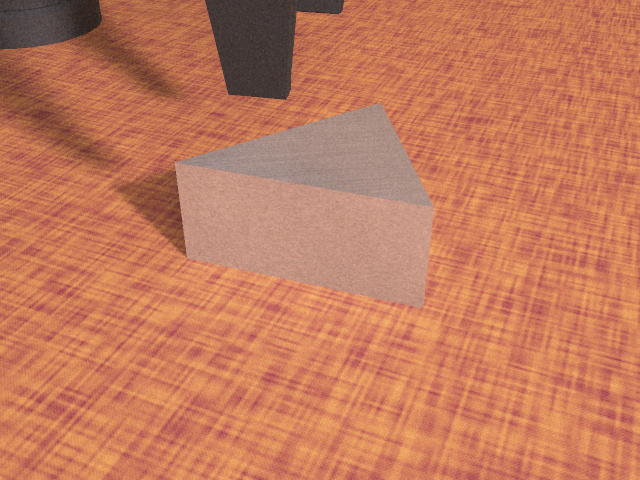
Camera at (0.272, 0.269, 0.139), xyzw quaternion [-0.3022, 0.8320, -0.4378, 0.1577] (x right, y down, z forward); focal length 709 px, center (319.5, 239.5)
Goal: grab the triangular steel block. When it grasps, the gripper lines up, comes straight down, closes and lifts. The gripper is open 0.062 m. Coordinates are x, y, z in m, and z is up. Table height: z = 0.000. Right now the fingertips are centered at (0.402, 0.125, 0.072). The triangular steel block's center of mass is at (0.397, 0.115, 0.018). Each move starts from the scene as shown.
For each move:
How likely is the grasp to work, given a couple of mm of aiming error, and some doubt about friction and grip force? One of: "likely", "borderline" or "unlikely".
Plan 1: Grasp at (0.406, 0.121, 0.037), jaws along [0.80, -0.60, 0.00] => borderline
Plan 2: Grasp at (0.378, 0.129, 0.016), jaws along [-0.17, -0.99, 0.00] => unlikely
